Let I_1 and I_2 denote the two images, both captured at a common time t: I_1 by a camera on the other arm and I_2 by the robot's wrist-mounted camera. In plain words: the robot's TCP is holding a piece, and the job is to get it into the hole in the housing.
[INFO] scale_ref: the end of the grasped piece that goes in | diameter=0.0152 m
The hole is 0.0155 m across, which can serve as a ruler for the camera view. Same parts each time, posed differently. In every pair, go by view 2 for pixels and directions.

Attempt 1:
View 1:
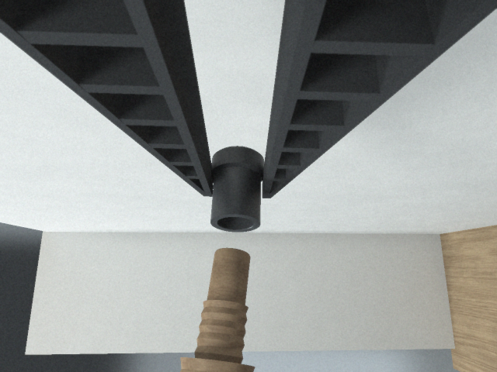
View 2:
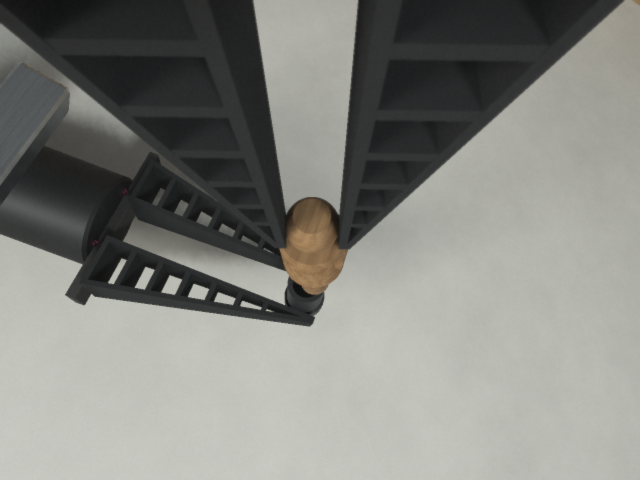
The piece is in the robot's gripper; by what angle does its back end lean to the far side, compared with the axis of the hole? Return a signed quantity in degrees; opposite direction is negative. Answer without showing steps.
-4
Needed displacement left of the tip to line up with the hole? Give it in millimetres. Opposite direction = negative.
4
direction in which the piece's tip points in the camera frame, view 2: [0.00, 0.34, 0.94]
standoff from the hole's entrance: 12 mm

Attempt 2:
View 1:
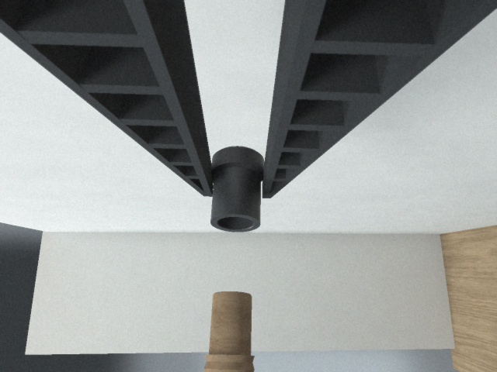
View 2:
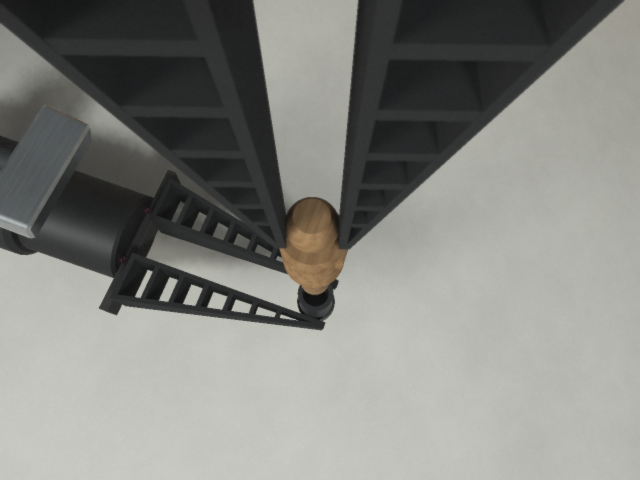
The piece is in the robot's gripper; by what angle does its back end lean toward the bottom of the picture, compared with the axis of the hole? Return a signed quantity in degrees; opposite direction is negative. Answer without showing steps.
0
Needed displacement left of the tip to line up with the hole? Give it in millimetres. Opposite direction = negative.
0
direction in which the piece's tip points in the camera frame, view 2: [0.00, 0.34, 0.94]
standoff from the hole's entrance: 29 mm

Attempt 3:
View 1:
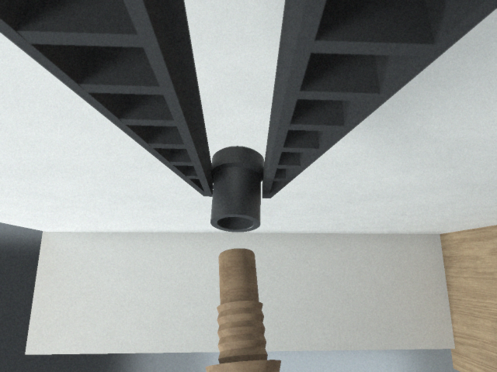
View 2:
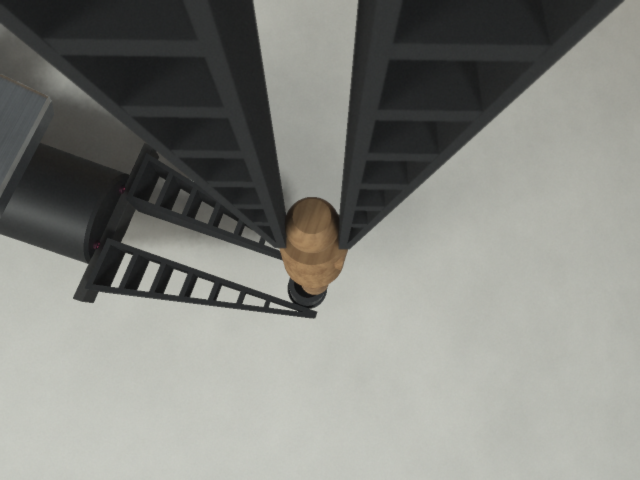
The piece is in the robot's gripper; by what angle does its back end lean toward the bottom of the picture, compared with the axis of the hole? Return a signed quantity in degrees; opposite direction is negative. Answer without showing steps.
-7
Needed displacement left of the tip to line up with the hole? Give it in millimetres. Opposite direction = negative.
4
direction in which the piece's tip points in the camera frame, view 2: [0.00, 0.34, 0.94]
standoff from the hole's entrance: 12 mm

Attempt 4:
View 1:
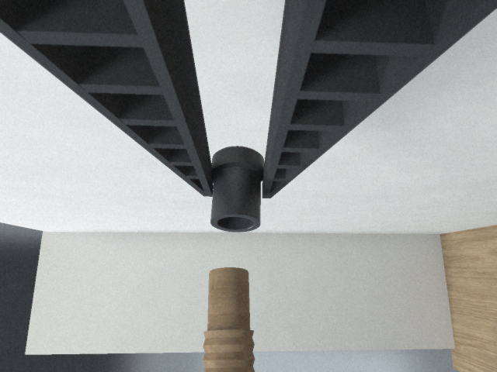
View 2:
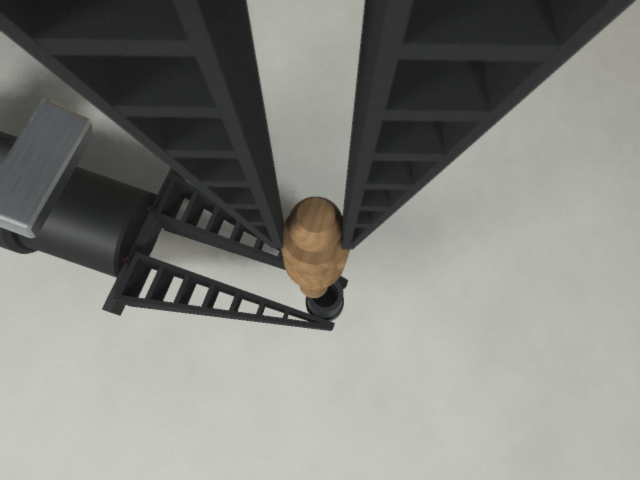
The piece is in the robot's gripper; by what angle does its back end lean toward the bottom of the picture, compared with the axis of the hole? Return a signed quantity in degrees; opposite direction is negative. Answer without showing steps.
-2
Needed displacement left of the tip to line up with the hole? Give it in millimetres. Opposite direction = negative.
-6
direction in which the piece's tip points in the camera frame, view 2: [-0.02, 0.36, 0.93]
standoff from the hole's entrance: 22 mm
